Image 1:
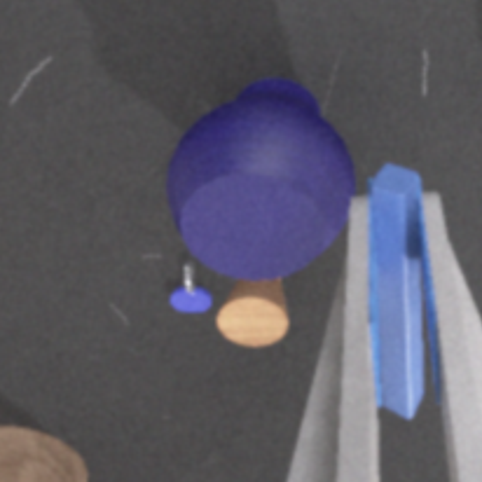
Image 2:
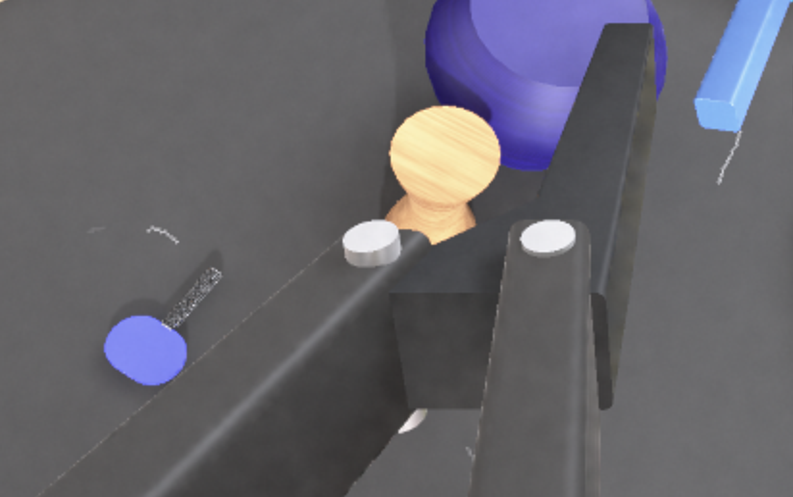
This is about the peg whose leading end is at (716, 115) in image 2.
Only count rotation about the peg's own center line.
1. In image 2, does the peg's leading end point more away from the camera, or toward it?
Toward

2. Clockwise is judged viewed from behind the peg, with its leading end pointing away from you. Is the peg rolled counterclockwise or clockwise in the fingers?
Clockwise
